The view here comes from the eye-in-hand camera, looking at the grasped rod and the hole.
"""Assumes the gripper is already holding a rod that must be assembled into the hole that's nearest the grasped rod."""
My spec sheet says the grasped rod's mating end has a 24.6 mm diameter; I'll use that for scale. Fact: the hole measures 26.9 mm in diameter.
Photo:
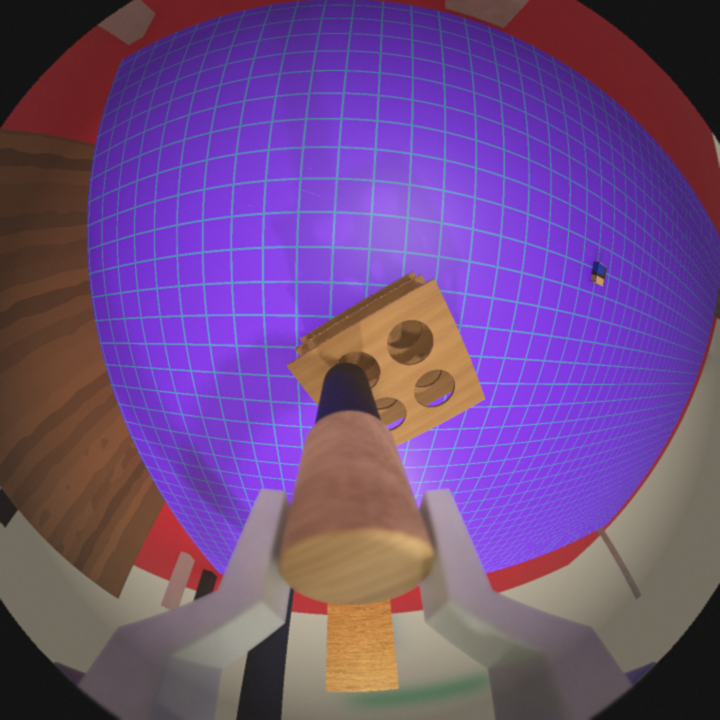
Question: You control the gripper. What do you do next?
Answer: Swing the rod's back end 10° away from the viewer, pivoting on its leading end. Move the rod 6.4 mm to the right and 2.4 mm toward the viewer. Then slide it straight in.
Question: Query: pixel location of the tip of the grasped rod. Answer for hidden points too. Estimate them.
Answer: (345, 383)
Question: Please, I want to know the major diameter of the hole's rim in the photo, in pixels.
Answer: 47 px
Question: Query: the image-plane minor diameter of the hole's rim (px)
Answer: 42 px
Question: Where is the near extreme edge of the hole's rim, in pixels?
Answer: (356, 351)
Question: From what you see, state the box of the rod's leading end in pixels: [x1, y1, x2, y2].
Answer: [326, 364, 365, 401]
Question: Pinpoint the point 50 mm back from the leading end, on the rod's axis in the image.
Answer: (348, 426)
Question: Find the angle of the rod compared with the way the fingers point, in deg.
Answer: 9°
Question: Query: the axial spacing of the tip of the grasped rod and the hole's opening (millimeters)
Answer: 7.7 mm
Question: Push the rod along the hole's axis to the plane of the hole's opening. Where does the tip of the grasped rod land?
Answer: (345, 377)
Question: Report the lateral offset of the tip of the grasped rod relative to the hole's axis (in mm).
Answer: 6.8 mm
